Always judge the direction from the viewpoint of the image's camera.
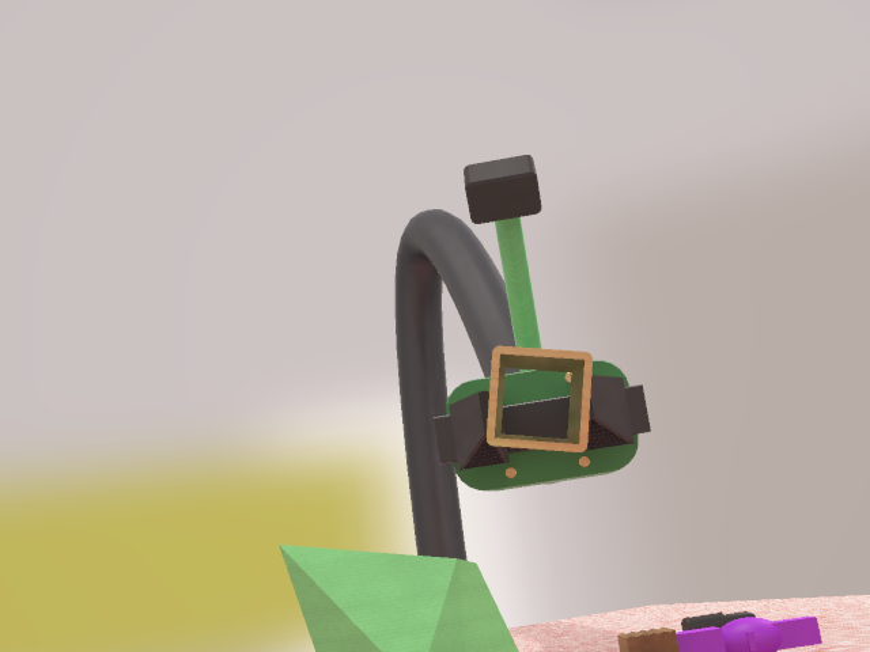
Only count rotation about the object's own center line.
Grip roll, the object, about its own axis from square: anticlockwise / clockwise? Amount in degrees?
13° clockwise
